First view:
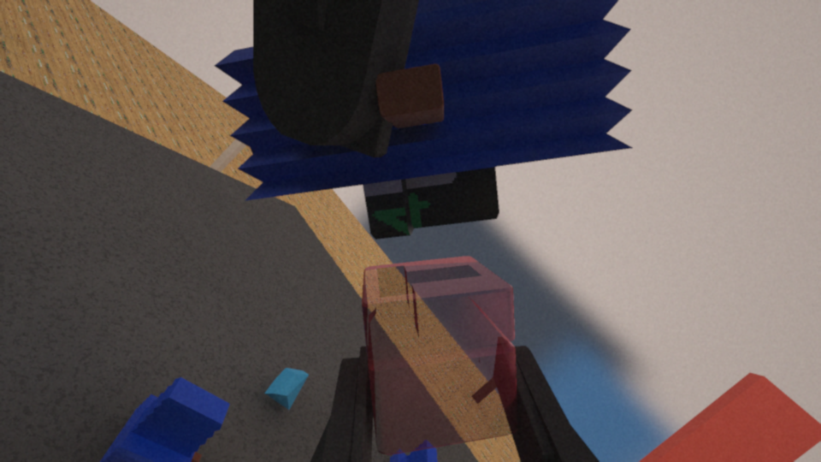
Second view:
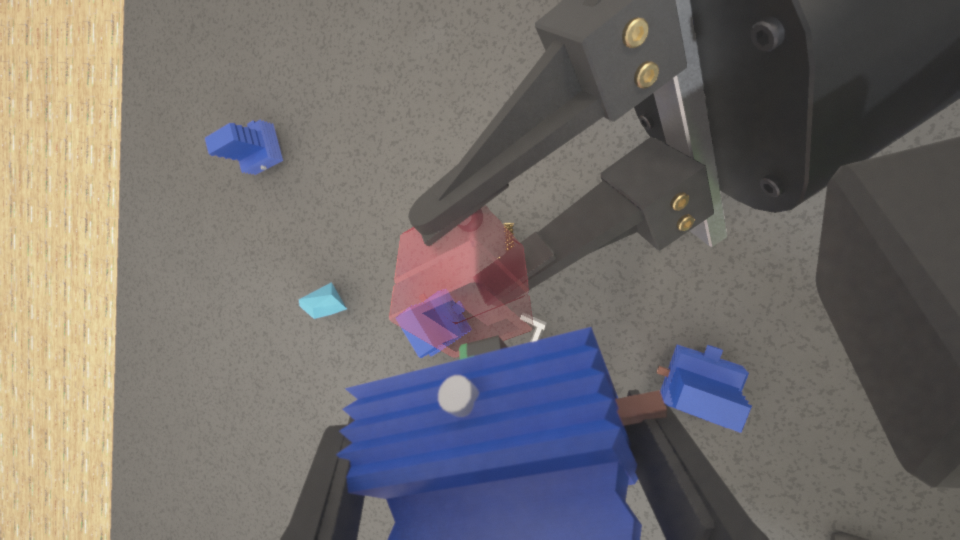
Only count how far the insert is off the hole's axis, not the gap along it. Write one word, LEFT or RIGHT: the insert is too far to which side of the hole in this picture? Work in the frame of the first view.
RIGHT

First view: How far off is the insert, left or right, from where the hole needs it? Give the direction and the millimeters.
2.4 mm right

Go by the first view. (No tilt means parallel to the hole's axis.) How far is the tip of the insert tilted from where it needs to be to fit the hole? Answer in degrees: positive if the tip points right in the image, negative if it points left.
+3°

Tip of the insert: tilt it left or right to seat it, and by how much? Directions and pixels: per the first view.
Left by 3°

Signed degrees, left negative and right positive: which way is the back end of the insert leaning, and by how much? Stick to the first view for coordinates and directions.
-3°

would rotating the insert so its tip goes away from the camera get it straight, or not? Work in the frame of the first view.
no

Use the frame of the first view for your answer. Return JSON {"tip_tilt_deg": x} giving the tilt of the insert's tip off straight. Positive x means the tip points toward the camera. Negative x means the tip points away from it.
{"tip_tilt_deg": -2}

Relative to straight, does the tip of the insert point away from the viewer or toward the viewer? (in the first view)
away

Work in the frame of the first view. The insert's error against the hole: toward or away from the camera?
Toward

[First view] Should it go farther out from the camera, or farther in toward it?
Farther out from the camera, 8.1 mm.

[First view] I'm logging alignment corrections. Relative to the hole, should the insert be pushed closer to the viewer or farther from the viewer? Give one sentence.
It should be pushed farther from the viewer.
